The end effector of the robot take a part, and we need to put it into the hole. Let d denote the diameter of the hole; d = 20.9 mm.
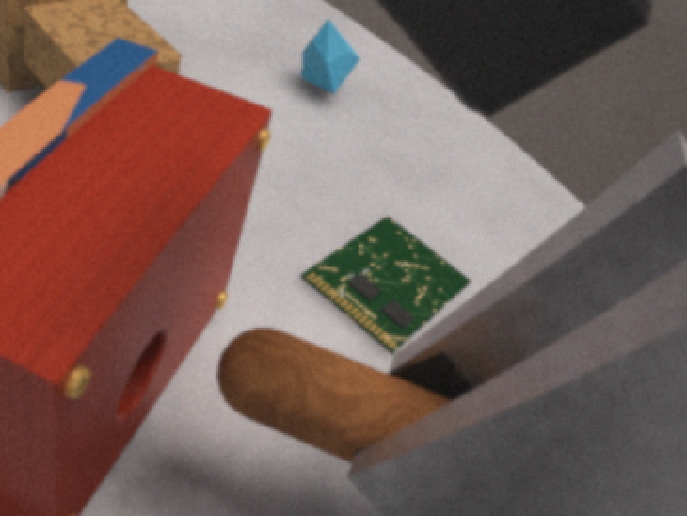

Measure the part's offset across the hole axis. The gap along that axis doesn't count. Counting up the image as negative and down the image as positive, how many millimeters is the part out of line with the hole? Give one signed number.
-11.1 mm

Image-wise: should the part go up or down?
Down

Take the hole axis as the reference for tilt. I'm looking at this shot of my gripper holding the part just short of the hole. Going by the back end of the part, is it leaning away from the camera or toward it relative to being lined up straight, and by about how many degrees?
Toward the camera, 5°

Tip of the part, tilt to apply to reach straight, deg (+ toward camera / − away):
5°

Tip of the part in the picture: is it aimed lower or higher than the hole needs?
lower

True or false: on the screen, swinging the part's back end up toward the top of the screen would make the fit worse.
True

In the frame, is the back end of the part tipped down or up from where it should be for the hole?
up

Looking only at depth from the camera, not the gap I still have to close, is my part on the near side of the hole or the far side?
It's on the near side.

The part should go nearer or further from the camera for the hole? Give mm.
Further, 3.6 mm.
